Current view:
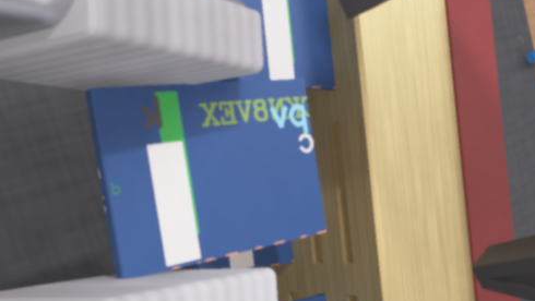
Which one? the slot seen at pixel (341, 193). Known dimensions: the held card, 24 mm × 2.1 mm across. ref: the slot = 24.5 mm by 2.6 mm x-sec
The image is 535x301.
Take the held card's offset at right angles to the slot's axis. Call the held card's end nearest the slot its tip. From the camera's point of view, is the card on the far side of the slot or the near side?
The near side

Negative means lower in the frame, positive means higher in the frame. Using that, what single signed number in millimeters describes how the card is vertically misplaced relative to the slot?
+6.5 mm

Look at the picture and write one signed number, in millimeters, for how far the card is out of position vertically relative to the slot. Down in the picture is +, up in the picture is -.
-6.5 mm

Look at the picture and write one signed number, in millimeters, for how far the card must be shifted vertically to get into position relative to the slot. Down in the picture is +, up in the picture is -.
+6.5 mm

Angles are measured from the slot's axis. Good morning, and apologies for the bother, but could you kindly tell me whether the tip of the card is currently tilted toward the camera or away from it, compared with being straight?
Toward

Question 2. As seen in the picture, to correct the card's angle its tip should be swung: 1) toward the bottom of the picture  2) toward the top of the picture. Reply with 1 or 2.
1

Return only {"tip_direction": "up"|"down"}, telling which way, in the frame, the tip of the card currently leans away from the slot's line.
{"tip_direction": "up"}

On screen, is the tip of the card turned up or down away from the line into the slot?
up
